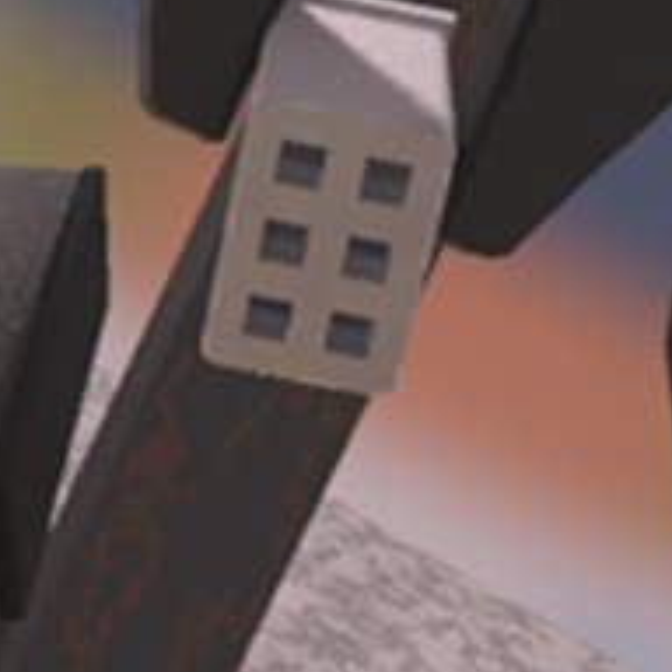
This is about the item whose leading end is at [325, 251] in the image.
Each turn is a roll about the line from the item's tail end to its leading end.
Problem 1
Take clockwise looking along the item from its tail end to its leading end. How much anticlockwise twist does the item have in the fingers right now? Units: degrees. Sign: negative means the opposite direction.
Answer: -14
